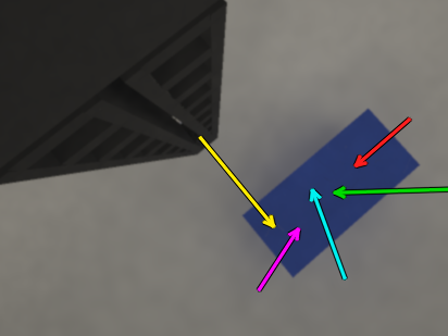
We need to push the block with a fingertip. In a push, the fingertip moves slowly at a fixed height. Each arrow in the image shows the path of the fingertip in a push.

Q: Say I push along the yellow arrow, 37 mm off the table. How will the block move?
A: It slides, and turns counterclockwise by about 20° (seen from above).
